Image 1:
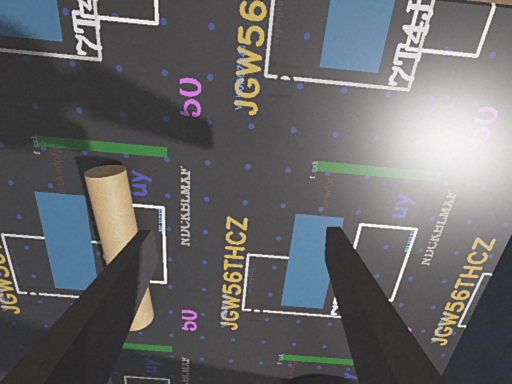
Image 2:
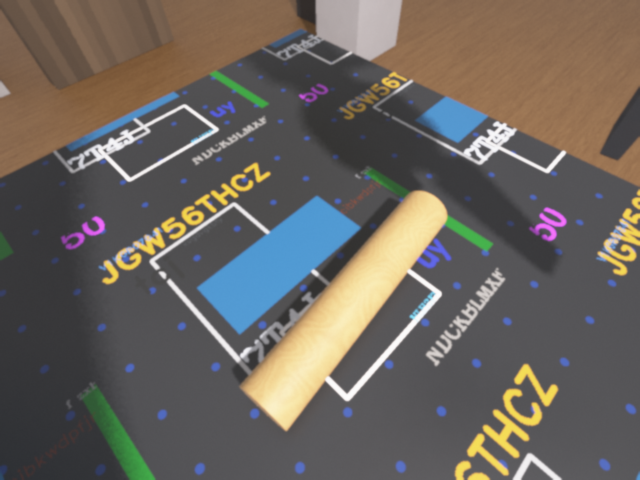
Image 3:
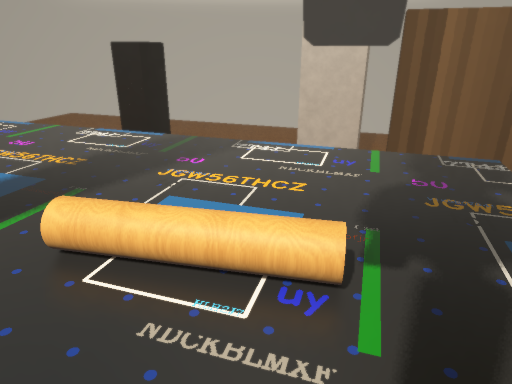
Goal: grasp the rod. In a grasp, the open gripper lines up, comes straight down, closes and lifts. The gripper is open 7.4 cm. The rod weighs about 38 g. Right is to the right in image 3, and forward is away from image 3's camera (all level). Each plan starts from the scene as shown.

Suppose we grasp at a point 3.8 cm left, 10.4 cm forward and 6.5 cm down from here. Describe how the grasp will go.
It slips out as the fingers close.

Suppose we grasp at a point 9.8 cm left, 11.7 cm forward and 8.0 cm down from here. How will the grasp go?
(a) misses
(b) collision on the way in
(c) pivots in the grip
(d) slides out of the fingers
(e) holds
e

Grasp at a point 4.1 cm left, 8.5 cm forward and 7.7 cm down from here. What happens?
It's held firmly, and lifts cleanly.

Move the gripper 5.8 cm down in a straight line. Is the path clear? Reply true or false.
true

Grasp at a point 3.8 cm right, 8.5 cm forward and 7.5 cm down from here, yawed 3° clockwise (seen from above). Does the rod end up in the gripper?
No

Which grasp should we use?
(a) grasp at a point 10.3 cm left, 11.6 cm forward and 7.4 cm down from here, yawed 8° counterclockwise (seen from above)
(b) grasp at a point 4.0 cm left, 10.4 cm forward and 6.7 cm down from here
(a)

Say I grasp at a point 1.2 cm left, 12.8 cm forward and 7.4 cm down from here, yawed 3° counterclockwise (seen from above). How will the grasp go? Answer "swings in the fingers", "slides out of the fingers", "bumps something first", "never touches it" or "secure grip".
bumps something first

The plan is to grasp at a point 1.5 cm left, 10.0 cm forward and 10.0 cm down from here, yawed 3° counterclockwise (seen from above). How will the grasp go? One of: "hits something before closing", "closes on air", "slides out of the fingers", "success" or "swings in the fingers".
hits something before closing
